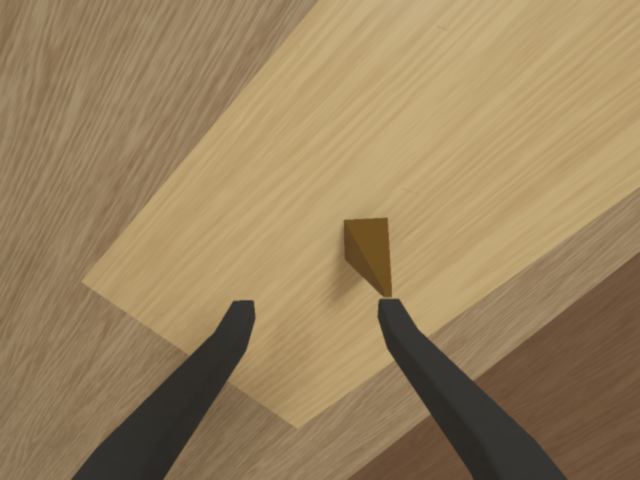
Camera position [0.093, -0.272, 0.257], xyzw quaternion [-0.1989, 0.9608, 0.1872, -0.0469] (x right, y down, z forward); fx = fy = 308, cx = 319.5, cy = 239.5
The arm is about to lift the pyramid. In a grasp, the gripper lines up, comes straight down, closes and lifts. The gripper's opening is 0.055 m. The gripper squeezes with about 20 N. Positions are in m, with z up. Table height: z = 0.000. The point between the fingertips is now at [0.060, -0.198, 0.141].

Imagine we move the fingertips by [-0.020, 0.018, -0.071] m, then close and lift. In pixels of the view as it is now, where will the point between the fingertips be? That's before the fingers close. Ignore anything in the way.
[332, 278]

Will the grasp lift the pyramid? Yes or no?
No

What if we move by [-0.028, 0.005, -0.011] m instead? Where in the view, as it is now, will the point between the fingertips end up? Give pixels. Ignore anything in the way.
[363, 321]

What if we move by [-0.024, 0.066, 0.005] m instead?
[308, 429]

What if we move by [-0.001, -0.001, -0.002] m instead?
[319, 305]

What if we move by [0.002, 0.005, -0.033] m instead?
[309, 280]

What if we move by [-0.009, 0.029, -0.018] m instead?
[310, 336]

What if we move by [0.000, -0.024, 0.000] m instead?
[339, 265]

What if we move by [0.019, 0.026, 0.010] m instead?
[254, 355]

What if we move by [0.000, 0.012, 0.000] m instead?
[306, 329]
